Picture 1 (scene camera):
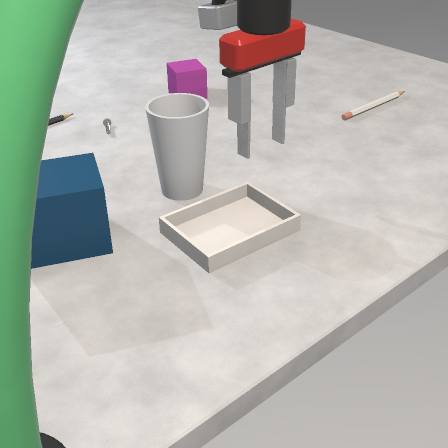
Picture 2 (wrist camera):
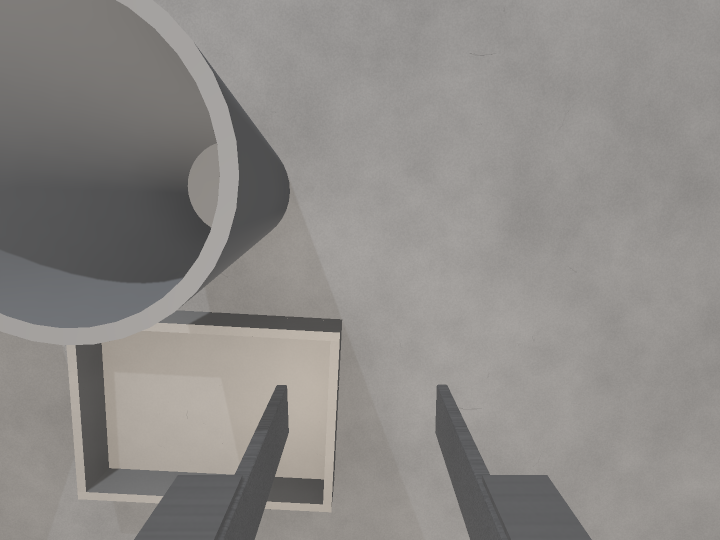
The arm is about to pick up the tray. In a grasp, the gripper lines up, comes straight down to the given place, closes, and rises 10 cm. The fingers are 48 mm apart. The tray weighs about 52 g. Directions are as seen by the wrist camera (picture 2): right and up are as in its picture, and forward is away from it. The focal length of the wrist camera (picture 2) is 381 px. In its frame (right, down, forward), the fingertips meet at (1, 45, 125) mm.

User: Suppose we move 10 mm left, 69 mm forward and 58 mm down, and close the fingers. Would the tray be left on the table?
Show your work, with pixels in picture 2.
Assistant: Open fingertips: (294, 472) and (388, 472)
Their height above the table: 4 mm
Way in: a finger hits the tray at (282, 501).
Answer: Yes.

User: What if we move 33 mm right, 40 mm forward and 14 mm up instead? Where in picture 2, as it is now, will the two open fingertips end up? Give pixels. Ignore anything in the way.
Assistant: (382, 343) and (493, 342)

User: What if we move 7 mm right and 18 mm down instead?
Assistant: (308, 464) and (455, 464)
